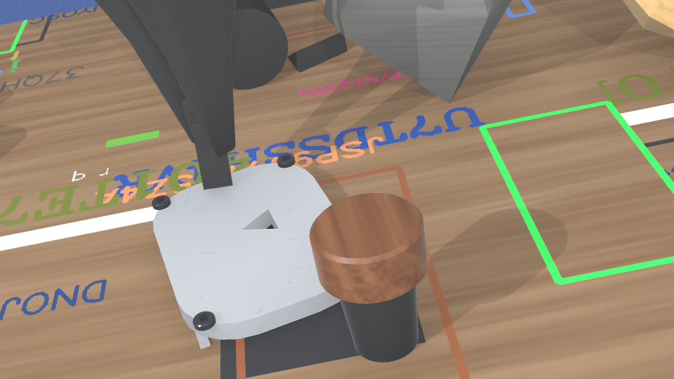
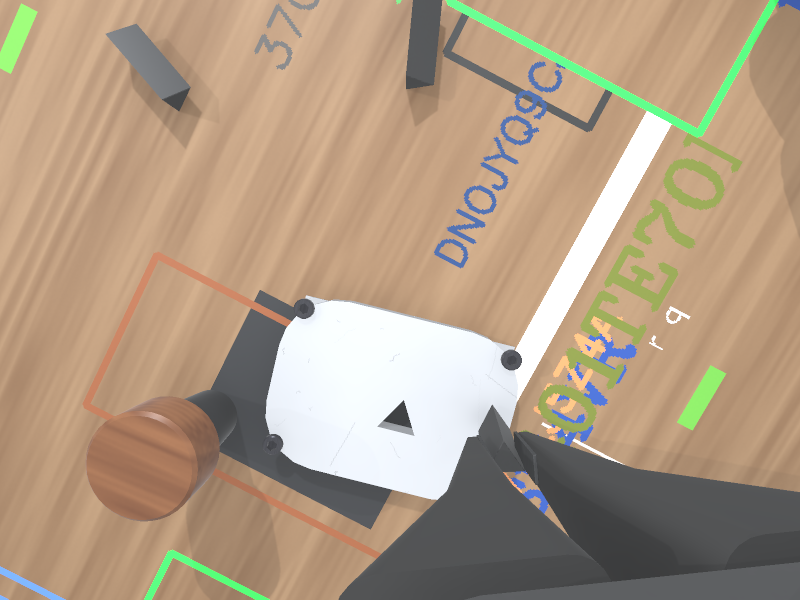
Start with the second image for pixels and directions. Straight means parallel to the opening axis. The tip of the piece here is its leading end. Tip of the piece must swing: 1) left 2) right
1

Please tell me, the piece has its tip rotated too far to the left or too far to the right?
Too far to the right.

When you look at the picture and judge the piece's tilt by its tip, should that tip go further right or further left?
The tip should go further left.

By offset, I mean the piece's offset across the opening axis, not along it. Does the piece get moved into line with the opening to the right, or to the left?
left

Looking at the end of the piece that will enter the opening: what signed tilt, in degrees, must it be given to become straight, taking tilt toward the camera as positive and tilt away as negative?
-2.4°

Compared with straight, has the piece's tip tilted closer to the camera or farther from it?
Closer to the camera.

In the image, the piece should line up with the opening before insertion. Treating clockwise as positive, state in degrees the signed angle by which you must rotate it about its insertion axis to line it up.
+19.1°

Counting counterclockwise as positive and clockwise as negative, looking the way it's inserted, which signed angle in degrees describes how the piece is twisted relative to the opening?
19.1°
